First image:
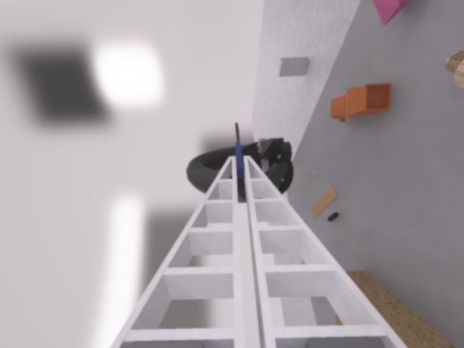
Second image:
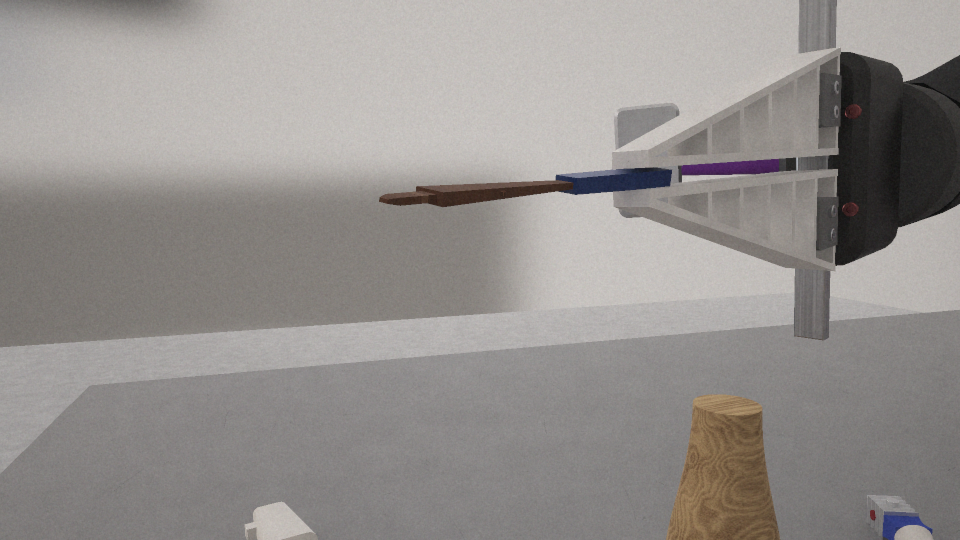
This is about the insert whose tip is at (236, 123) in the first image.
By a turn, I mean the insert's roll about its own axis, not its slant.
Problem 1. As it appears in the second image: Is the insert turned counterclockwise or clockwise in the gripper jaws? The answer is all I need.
clockwise
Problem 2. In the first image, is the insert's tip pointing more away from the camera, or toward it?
away
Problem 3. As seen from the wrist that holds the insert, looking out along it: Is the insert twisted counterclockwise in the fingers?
yes
